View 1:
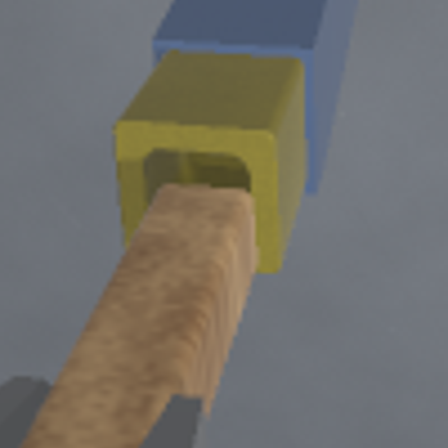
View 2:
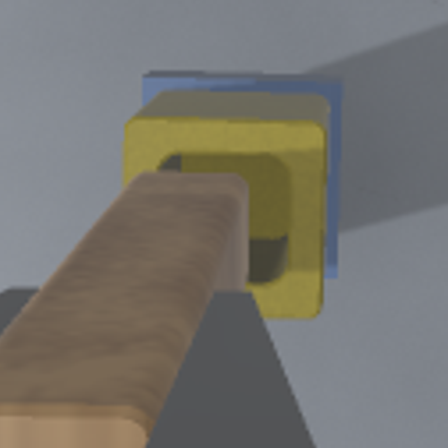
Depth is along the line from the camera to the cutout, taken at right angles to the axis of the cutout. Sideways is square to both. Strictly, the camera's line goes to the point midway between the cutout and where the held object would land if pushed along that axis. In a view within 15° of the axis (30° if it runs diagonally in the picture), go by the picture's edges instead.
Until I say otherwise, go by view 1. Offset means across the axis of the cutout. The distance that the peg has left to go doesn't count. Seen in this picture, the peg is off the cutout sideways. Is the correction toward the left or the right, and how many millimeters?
Toward the left, 2.6 mm
